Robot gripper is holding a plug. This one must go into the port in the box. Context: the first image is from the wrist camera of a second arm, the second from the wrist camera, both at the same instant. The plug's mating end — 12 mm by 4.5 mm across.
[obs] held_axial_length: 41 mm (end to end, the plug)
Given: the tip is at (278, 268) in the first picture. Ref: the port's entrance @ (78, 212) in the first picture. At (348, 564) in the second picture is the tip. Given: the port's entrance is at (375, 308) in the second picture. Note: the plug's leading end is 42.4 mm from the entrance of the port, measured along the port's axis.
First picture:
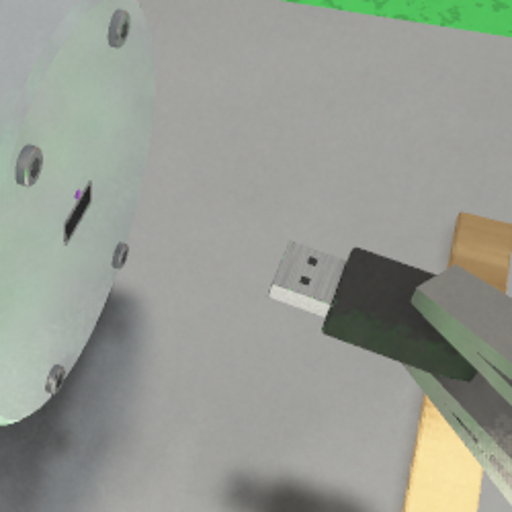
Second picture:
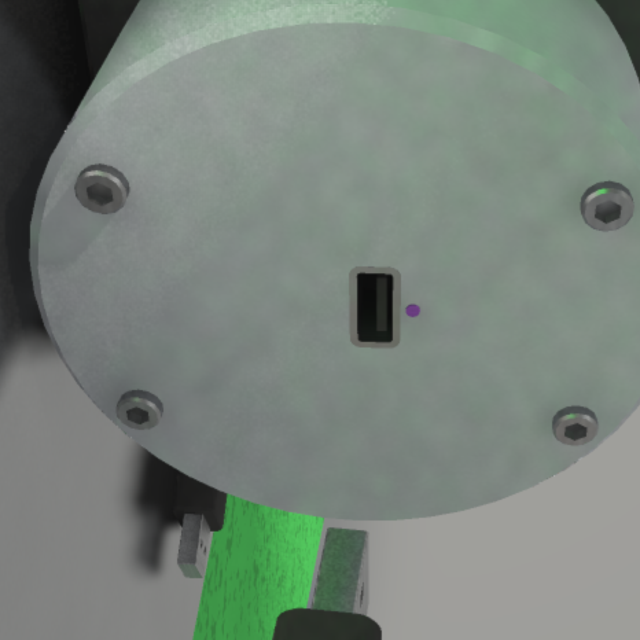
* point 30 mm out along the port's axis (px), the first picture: (216, 253)
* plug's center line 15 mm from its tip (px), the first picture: (351, 294)
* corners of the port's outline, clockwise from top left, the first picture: (89, 183), (90, 201), (66, 242), (65, 225)
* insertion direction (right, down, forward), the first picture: [-0.93, -0.30, 0.21]
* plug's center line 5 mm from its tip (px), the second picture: (341, 602)
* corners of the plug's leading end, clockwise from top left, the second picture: (327, 525), (369, 529), (369, 600), (329, 597)
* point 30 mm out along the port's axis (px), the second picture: (359, 470)
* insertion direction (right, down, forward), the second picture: [0.03, -0.58, 0.82]
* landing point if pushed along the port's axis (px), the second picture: (372, 314)
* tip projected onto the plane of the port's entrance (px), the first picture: (80, 210)
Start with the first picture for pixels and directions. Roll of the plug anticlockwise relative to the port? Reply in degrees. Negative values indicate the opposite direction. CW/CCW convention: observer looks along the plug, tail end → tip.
0
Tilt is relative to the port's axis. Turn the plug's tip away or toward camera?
away
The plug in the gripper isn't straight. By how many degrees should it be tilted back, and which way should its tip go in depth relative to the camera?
2°, tip away from the camera
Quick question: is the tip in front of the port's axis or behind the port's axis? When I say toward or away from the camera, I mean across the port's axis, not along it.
behind
